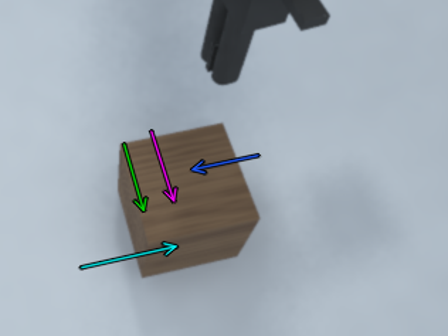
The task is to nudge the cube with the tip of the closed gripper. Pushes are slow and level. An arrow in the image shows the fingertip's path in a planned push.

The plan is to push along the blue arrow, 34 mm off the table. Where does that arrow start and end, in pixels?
From (258, 155) to (192, 169)

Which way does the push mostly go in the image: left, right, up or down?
left

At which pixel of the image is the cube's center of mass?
(181, 202)

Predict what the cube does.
It slides, and turns counterclockwise by about 15° (seen from above).
